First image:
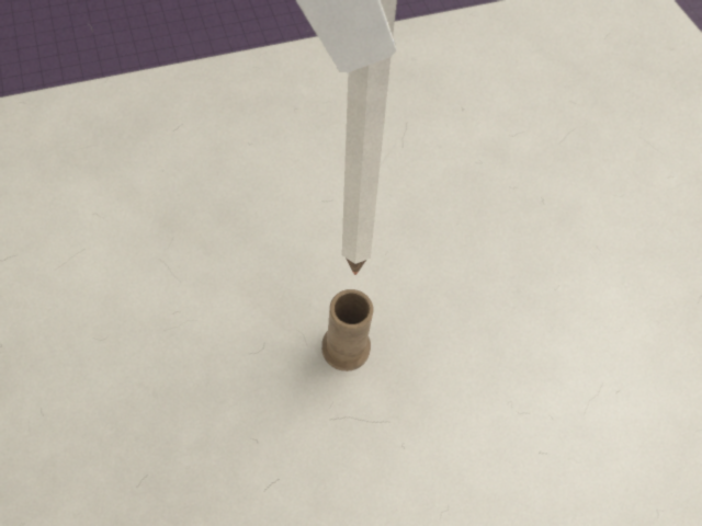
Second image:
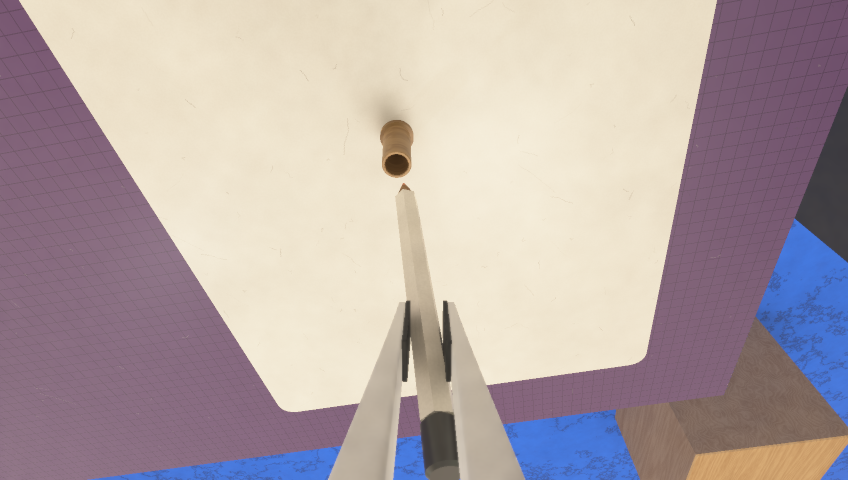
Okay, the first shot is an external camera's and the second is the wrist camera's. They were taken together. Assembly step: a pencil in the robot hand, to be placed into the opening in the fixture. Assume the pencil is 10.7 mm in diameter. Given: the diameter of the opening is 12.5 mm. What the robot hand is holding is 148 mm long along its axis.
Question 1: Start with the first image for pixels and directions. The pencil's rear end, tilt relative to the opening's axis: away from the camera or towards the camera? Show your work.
Leading end at (355, 273)
50 mm back along its center line: (361, 176)
If it were straight, that would be at (367, 185)
The difference has a component of 8.1 px away from the camera
At about 2.92 px/mm, that's 8.1 / 2.92 = 2.8 mm
Its rear end leans asin(2.8 / 50) = 3° that way, so its leading end points towards the camera
So: away
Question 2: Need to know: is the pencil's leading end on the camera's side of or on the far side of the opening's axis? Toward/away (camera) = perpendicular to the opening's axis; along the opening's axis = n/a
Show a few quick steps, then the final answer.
The first image: leading end at (355, 273), opening at (351, 308)
The second image: leading end at (403, 183), opening at (396, 165)
Let g be the gap along the axis, d the offset away from the first image's camera, and s the offset to the right in the first image
s ≈ -0.4 mm
In the first image it looks 11.6 mm out along the axis: 0.44 g + 0.9 d = 11.6
In the second image it looks 3.6 mm across the axis (right is positive): 0.97 d - 0.25 s = 3.6
Solving: g = 19.0 mm, d = 3.6 mm
So: far side
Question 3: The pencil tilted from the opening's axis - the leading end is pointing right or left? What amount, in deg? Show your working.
Leading end at (355, 273)
50 mm back along its center line: (361, 176)
If it were straight, that would be at (367, 185)
The difference has a component of 6.8 px left
At about 3.64 px/mm, that's 6.8 / 3.64 = 1.9 mm
Its rear end leans asin(1.9 / 50) = 2° that way, so its leading end points right
So: 2° right
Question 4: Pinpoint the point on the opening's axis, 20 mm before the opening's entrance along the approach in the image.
(355, 281)
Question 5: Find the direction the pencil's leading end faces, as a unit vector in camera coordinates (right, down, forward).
[-0.03, 0.55, 0.83]
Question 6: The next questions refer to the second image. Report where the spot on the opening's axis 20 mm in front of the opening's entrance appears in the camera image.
(396, 184)
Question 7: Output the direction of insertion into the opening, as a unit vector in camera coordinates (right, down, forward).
[-0.05, -0.61, 0.79]
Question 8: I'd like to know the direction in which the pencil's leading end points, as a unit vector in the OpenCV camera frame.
[-0.11, -0.59, 0.80]
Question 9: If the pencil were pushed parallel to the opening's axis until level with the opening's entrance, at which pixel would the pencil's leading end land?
(403, 166)
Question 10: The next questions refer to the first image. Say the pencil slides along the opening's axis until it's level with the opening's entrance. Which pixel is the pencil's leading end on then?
(351, 299)
